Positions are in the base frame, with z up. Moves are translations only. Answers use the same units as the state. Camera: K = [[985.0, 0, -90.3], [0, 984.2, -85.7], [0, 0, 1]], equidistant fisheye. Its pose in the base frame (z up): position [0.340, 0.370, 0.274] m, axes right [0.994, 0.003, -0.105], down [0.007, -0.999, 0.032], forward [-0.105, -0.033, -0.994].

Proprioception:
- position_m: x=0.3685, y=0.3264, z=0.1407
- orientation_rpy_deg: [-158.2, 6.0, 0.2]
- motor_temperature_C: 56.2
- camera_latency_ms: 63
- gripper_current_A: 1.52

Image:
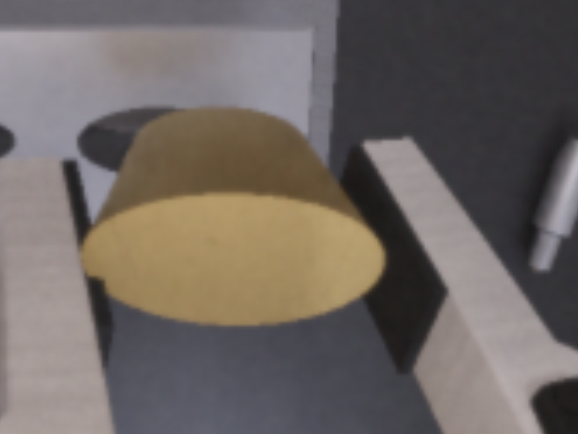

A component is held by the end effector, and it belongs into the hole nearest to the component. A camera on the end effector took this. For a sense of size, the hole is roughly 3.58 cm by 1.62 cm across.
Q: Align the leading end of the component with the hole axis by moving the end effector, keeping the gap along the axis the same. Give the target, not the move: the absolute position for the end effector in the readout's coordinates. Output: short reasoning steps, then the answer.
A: Now at x=0.3685, y=0.3264, z=0.1407
Move by x=-0.0101, y=-0.0048, z=0.0000
x: 0.3685 - 0.0101 = 0.3584
y: 0.3264 - 0.0048 = 0.3216
z: 0.1407 + 0.0000 = 0.1407
Answer: x=0.3584, y=0.3216, z=0.1407
